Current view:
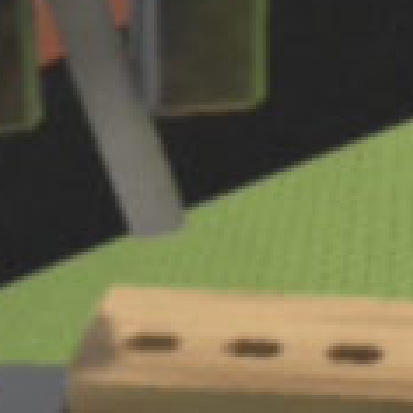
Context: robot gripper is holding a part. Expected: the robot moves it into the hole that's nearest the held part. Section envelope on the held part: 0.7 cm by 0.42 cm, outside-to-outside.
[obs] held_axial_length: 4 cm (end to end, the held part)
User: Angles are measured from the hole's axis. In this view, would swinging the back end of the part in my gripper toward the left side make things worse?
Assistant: Yes
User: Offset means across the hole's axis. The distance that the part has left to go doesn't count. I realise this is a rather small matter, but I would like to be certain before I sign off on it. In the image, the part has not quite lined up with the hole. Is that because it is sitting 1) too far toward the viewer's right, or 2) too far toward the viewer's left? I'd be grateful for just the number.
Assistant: 1
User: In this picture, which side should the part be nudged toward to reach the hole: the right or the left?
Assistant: It should be nudged toward the left.
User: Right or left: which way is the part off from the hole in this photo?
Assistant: It's off to the right.
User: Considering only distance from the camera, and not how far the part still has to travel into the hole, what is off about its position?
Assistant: It is too close to the camera
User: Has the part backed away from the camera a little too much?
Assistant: No
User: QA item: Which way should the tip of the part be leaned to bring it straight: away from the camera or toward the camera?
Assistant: The tip should be leaned 4° away from the camera.
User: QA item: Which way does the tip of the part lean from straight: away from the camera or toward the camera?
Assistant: The tip leans 4° toward the camera.
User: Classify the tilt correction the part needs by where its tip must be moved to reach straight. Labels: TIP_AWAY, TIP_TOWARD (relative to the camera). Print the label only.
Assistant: TIP_AWAY
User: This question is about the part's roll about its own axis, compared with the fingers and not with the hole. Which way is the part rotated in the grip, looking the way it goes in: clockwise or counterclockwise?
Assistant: clockwise
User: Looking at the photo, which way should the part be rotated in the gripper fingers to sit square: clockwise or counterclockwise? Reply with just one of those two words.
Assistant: counterclockwise
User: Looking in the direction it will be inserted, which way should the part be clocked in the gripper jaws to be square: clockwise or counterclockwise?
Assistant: Counterclockwise
